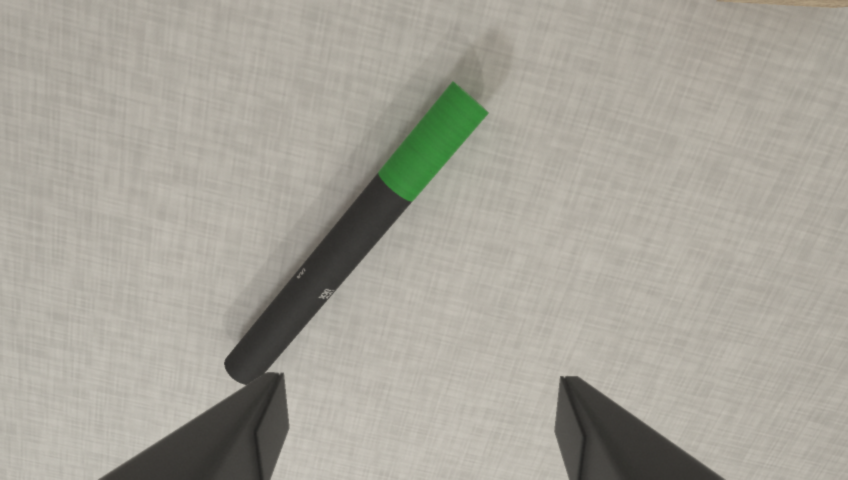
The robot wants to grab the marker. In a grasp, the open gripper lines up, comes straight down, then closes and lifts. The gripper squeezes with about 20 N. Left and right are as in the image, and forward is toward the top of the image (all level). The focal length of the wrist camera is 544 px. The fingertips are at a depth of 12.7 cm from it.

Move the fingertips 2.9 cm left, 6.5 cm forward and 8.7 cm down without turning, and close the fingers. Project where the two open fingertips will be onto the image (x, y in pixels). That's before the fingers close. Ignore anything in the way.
[252, 83] and [435, 84]

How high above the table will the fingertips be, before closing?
0.2 cm

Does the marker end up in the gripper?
No

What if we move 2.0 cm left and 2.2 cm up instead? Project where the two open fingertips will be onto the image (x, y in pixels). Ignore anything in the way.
[158, 467] and [477, 472]

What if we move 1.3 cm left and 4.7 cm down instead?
[284, 307] and [484, 309]
